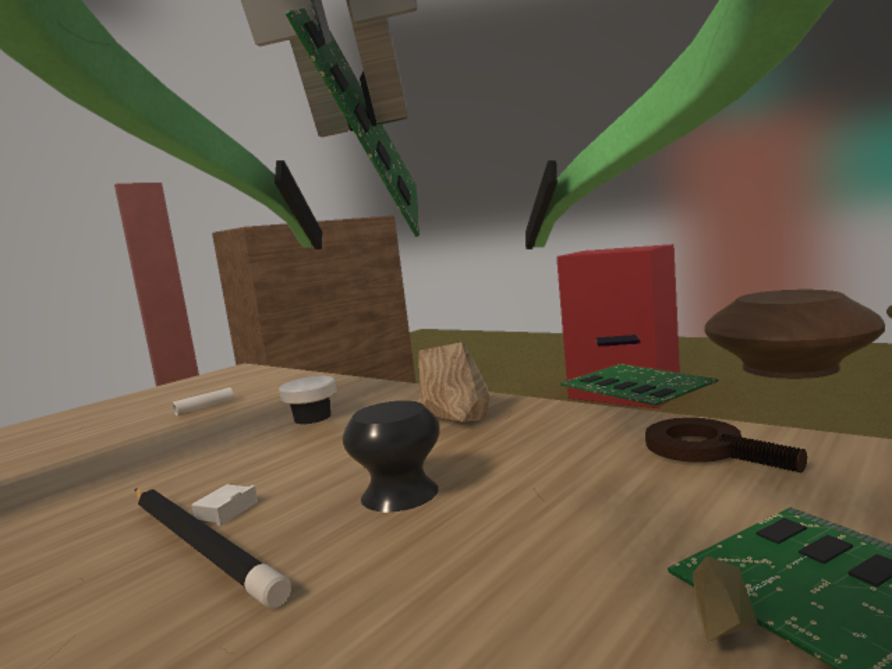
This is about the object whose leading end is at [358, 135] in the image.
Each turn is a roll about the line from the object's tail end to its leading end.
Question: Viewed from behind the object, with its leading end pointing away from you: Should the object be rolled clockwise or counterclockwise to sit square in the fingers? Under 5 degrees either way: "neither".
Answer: counterclockwise
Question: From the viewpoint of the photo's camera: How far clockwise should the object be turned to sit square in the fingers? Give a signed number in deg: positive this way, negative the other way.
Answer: 16
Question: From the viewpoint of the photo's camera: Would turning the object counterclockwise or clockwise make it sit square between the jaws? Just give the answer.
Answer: clockwise
